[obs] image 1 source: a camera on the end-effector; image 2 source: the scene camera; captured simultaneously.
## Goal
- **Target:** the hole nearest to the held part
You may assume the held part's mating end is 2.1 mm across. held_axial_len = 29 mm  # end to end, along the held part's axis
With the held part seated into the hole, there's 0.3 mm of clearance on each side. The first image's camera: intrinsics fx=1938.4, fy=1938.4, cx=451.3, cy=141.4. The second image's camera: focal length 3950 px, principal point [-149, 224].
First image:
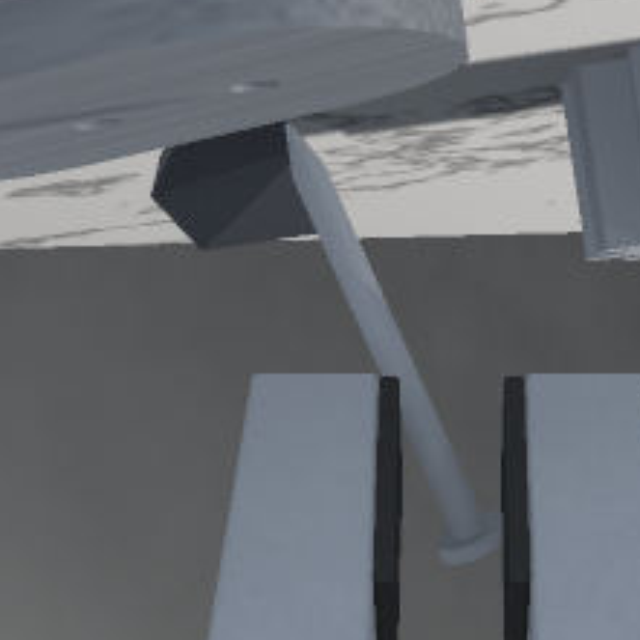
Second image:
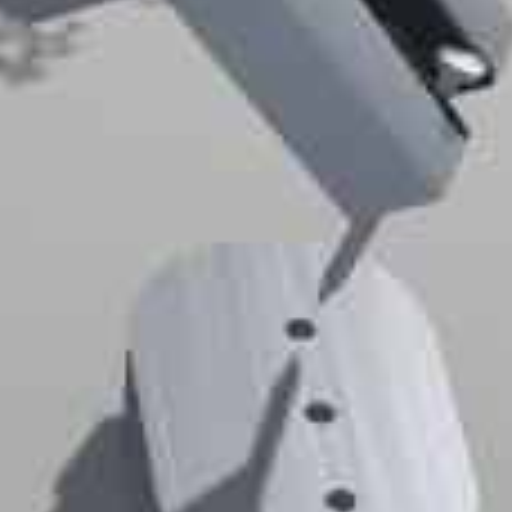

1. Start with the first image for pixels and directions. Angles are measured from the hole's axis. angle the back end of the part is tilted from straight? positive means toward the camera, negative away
-17°

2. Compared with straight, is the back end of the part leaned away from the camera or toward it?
Away from the camera

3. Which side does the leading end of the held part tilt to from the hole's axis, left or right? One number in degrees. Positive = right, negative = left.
-17

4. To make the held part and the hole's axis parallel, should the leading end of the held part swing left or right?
right

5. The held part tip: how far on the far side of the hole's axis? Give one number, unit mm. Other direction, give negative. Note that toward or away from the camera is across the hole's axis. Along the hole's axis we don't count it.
1.0

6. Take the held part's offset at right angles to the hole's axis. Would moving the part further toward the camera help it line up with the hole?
Yes

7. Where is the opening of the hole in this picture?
[255, 86]

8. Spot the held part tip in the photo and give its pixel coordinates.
[287, 123]

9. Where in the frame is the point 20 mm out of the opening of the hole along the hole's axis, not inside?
[299, 425]

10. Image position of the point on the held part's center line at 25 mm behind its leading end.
[451, 490]

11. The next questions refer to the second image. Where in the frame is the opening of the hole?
[300, 329]

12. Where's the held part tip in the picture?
[318, 304]

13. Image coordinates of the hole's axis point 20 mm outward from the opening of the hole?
[317, 163]

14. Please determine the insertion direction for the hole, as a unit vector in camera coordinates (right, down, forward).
[-0.01, 0.77, 0.64]

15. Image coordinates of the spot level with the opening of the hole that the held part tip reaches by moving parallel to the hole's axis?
[316, 322]

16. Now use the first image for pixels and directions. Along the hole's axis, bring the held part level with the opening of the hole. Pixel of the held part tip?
[282, 85]

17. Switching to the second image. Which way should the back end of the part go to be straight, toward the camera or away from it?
Toward the camera, by 11°.

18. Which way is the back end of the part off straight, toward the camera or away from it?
Away from the camera, by 11°.
